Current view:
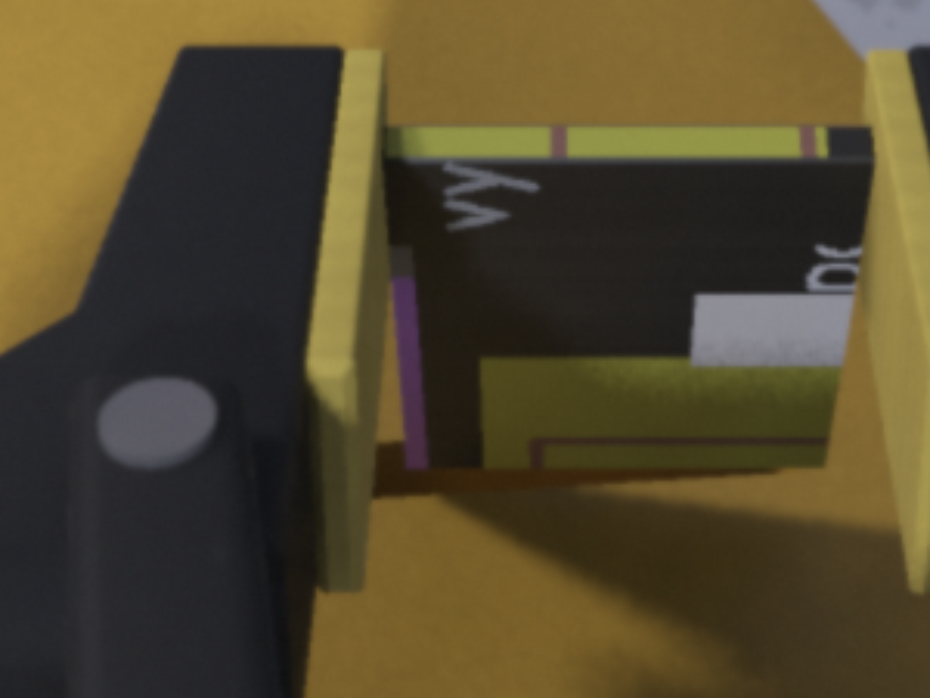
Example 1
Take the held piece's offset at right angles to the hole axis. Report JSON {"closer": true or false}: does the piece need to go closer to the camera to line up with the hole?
{"closer": false}

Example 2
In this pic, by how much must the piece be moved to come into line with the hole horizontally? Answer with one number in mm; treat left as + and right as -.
+1.7 mm

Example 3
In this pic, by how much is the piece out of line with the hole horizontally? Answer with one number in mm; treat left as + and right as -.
-1.7 mm

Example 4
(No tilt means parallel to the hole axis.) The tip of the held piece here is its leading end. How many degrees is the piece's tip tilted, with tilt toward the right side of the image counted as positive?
6.8°

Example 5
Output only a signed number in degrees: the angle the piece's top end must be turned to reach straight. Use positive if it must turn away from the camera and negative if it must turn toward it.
6.7

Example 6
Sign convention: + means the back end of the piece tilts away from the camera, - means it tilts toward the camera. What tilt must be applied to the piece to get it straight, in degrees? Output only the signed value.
+6.7

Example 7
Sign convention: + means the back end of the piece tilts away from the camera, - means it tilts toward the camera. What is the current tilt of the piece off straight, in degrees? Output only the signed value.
-6.7

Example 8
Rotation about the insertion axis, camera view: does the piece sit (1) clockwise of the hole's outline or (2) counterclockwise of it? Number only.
1

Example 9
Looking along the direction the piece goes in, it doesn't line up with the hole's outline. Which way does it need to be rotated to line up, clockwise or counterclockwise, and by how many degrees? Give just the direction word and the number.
counterclockwise 8.6
